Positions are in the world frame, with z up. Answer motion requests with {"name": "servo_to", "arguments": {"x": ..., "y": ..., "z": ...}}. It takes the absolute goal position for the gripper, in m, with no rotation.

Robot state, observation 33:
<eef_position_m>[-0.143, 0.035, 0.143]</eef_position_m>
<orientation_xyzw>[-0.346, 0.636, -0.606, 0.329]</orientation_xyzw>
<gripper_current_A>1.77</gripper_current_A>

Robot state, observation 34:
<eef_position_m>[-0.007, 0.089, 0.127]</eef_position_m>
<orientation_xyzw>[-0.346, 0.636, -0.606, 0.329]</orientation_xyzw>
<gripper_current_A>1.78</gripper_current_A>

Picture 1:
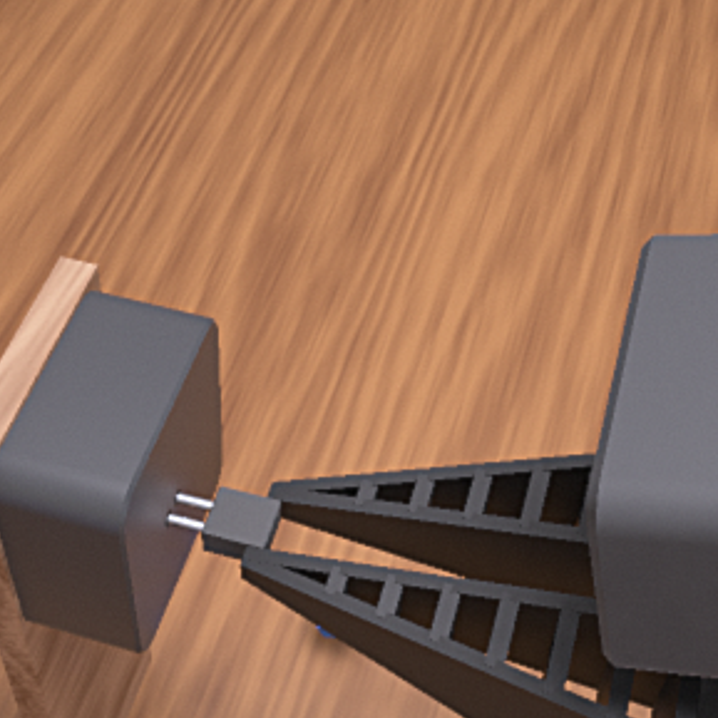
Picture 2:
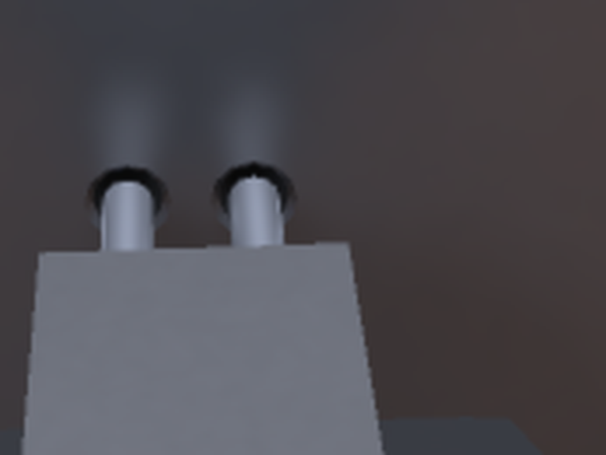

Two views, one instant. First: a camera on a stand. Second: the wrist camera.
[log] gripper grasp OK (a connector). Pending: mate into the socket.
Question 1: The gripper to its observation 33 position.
{"name": "servo_to", "arguments": {"x": -0.143, "y": 0.035, "z": 0.143}}
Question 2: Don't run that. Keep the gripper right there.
{"name": "servo_to", "arguments": {"x": -0.007, "y": 0.089, "z": 0.127}}
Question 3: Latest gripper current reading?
1.78 A
